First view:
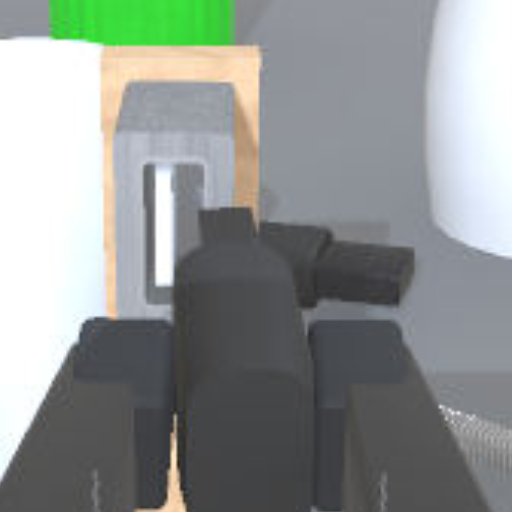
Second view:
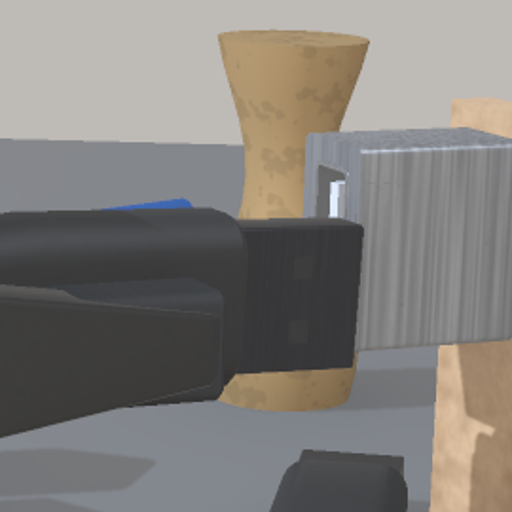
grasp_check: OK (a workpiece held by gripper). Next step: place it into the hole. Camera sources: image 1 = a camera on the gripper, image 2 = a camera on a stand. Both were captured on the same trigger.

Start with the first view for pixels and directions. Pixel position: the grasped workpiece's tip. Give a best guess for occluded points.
x=224, y=276

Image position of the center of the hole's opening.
x=174, y=234

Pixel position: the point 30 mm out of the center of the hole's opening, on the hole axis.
x=157, y=388

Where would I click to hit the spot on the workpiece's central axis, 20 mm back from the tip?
x=237, y=368

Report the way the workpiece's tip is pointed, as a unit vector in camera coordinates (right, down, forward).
[-0.03, -0.40, 0.92]

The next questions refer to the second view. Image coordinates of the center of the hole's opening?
x=328, y=241

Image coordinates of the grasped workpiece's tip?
x=346, y=292

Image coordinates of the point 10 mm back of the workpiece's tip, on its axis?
x=240, y=296

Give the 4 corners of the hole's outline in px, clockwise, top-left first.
x=318, y=164, x=346, y=173, x=339, y=319, x=312, y=307

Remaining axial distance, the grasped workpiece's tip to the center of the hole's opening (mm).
0 mm

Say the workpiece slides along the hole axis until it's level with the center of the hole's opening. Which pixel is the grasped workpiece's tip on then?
x=350, y=291

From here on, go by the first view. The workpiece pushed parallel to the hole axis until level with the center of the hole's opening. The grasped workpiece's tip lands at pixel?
x=224, y=274

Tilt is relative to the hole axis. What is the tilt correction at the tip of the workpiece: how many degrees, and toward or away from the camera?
2° toward the camera
